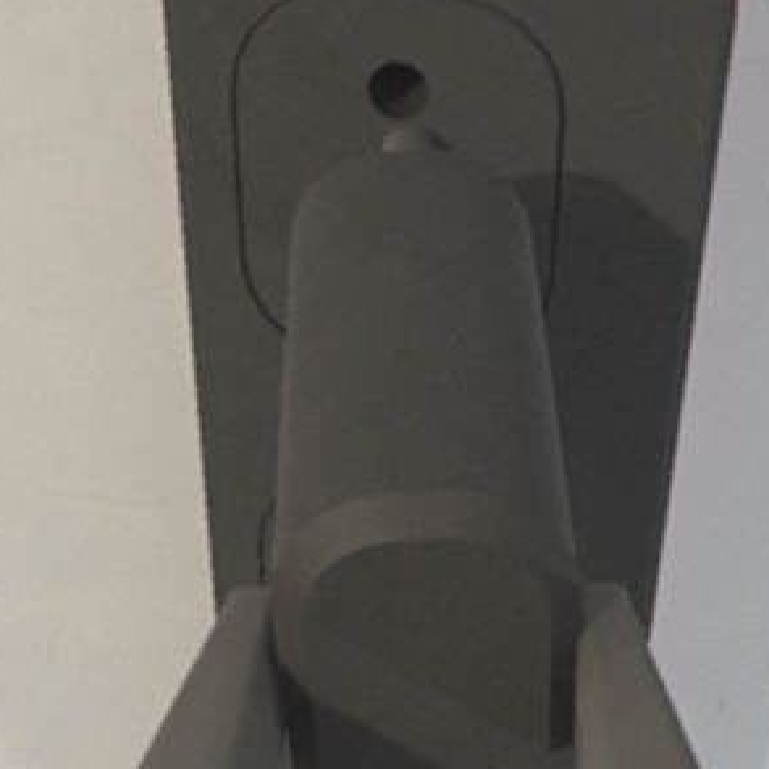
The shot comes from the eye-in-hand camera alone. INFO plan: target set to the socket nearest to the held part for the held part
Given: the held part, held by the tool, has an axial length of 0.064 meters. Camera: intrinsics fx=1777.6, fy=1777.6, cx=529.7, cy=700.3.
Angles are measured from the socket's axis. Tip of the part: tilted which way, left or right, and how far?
5.7° to the left
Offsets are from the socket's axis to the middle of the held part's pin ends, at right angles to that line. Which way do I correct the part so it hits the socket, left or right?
left
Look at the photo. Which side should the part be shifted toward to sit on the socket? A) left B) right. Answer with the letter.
A
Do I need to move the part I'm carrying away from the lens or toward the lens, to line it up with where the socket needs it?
I need to move it toward the lens.
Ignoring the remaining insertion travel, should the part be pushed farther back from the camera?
No.
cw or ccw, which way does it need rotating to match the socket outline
cw
